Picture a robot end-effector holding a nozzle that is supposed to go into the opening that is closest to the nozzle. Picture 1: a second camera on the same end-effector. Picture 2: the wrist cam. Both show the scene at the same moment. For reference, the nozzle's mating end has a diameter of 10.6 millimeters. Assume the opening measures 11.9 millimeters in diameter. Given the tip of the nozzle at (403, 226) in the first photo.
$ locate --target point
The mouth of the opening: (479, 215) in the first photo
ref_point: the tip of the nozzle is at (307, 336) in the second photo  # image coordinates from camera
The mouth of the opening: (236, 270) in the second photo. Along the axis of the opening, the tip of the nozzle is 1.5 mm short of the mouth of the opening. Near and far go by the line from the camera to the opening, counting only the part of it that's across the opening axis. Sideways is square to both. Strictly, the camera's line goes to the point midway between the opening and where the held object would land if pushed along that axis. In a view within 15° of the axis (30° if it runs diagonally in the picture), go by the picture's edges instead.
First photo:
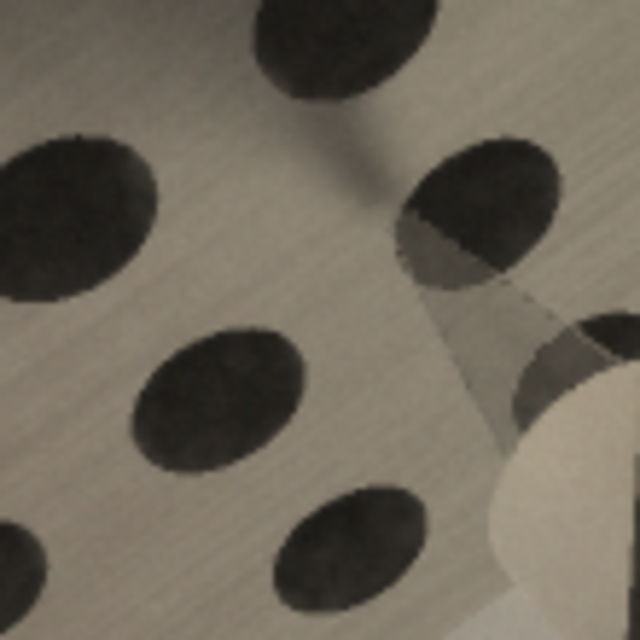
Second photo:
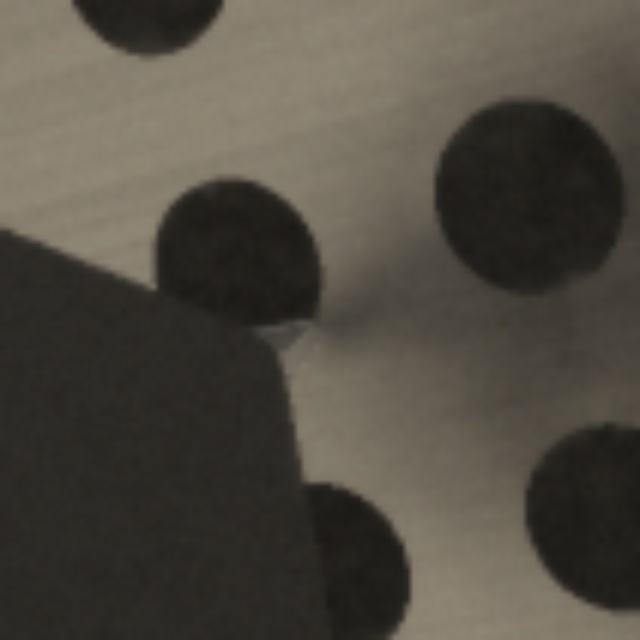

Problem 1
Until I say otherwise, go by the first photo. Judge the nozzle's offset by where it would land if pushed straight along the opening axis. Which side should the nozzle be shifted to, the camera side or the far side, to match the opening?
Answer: The far side, 5.1 mm.
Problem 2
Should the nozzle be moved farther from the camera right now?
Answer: Yes
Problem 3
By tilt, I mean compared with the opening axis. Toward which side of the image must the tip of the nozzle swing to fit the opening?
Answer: Right
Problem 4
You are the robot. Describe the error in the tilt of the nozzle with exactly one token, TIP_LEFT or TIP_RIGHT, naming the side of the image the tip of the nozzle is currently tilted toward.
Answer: TIP_LEFT
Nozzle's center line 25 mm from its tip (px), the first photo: (612, 469)
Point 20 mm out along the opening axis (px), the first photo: (633, 413)
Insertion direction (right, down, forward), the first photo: [-0.51, -0.65, 0.56]
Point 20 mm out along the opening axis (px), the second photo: (84, 342)
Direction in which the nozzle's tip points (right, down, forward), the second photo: [0.55, -0.28, 0.79]
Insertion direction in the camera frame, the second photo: [0.51, -0.25, 0.82]
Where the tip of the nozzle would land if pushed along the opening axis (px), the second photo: (318, 330)
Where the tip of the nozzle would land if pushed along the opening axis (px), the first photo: (392, 211)
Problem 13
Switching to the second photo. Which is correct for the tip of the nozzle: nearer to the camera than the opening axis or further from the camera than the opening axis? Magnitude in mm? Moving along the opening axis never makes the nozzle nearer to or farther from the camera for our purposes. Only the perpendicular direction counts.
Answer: Nearer, 3.3 mm
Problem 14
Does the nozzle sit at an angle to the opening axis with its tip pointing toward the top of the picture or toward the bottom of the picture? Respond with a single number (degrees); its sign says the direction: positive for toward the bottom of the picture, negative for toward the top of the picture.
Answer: -1
